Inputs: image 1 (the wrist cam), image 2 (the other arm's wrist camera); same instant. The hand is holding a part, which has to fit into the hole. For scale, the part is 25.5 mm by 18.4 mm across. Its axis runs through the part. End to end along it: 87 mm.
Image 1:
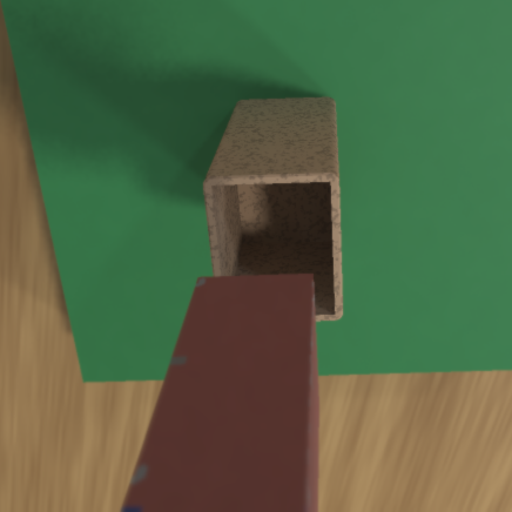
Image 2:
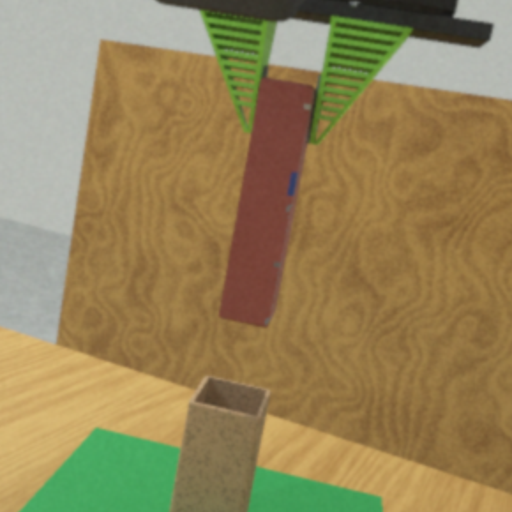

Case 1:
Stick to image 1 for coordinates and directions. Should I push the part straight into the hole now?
Yes. It's lined up and straight, so push it straight in.

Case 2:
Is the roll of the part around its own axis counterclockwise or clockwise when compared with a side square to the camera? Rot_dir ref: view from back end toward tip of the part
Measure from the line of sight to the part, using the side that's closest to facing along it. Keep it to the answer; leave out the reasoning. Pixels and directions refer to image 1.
counterclockwise

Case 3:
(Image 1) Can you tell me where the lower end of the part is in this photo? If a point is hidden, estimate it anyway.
(261, 339)

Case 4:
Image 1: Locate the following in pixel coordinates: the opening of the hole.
(275, 252)

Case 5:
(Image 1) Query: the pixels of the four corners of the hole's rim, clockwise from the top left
(211, 185), (330, 181), (335, 314), (225, 317)

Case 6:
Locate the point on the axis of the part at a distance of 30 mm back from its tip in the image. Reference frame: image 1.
(243, 467)

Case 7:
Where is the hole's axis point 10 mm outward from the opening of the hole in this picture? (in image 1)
(272, 275)

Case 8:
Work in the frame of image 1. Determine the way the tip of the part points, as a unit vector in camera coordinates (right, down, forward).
[-0.01, -0.42, 0.91]

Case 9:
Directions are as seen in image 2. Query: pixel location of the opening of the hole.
(231, 395)

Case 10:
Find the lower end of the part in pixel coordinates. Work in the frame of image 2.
(247, 316)

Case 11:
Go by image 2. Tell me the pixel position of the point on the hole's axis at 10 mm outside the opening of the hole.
(236, 370)

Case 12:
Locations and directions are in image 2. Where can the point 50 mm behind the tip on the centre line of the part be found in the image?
(271, 185)

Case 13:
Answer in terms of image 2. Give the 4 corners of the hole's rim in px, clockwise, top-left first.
(209, 377), (266, 390), (256, 416), (193, 401)

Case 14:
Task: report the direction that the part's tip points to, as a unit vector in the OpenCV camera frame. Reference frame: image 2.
[-0.17, 0.97, 0.17]

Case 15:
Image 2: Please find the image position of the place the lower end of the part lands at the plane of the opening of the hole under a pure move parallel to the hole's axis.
(232, 395)

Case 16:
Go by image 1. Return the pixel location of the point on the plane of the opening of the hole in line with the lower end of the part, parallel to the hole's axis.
(274, 253)
